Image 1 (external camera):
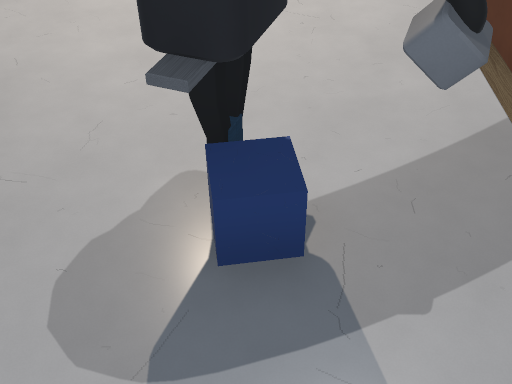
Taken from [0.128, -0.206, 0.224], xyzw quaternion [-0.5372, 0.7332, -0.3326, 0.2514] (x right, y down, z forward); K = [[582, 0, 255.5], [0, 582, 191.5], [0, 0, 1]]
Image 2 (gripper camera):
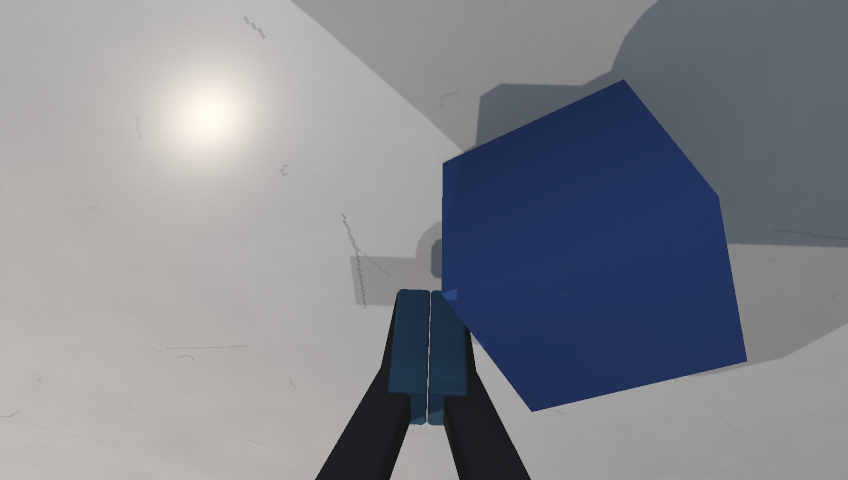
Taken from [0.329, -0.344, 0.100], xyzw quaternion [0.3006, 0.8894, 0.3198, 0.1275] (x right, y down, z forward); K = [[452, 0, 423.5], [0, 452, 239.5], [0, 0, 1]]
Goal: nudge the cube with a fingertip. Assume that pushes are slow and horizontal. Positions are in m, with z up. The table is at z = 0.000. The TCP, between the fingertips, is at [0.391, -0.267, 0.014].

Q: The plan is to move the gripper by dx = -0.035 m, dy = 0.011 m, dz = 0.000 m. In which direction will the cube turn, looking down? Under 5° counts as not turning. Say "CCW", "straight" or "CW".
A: CCW

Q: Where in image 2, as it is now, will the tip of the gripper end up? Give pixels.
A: [559, 278]

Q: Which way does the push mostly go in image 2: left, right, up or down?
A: right

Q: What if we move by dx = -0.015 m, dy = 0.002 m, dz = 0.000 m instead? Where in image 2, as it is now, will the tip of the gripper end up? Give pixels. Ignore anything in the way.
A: [476, 290]

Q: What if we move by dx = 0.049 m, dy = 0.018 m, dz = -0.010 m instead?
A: [356, 364]

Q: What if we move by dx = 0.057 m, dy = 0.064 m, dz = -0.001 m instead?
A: [416, 443]

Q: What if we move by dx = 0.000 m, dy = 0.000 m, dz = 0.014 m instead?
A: [429, 347]
